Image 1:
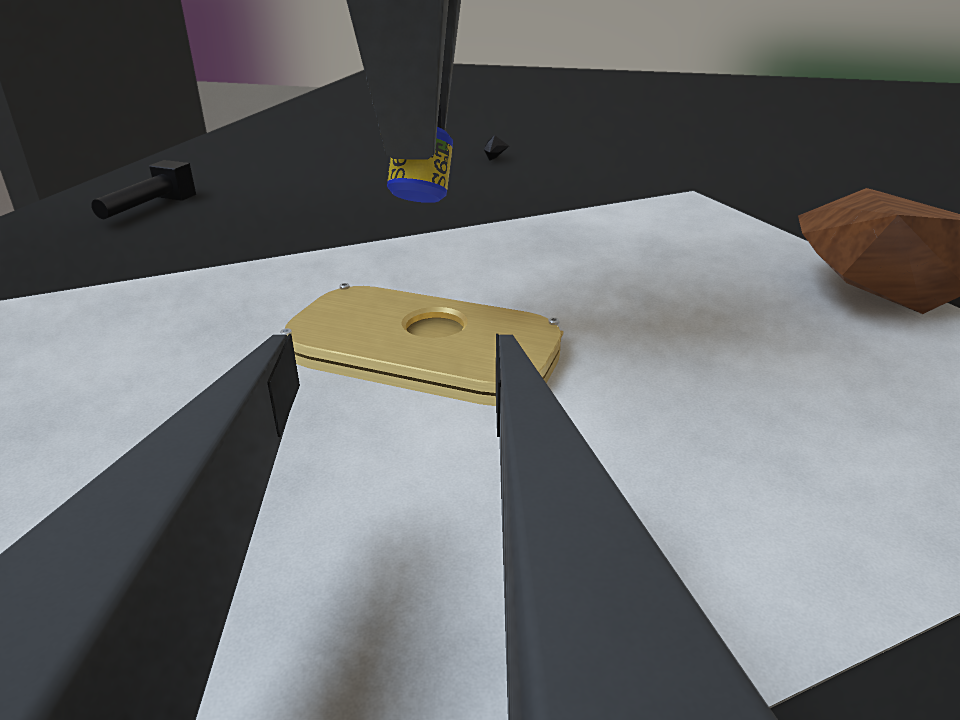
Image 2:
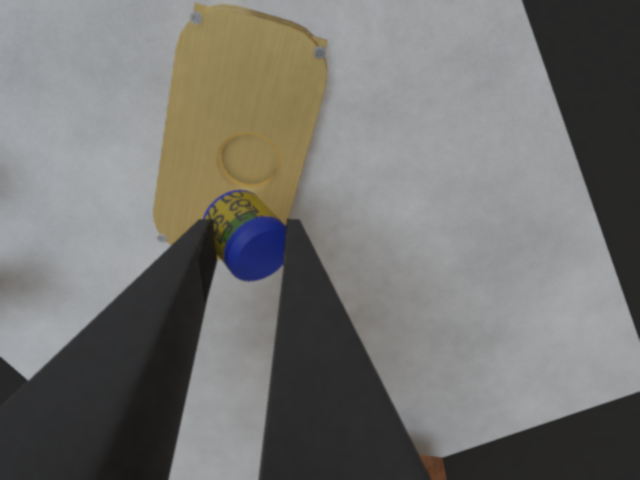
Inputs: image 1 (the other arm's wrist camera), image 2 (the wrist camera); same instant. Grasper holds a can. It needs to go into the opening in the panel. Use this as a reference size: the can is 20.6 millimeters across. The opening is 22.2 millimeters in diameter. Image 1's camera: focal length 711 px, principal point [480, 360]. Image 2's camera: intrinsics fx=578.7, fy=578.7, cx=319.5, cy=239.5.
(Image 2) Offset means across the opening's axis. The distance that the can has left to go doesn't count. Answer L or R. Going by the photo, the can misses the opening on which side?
L
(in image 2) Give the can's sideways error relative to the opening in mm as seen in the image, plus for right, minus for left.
-2 mm
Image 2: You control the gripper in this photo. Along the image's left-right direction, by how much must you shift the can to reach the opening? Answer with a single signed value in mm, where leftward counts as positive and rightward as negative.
-2 mm
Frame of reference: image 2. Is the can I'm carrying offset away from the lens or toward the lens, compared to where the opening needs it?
It's offset toward the lens.
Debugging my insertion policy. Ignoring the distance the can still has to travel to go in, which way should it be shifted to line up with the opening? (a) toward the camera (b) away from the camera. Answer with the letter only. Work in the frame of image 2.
b
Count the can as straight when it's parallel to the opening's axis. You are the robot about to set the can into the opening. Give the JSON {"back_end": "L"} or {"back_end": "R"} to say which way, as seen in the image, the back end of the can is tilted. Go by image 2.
{"back_end": "R"}
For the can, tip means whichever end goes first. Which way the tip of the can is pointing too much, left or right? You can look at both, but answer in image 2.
It points too much to the left.
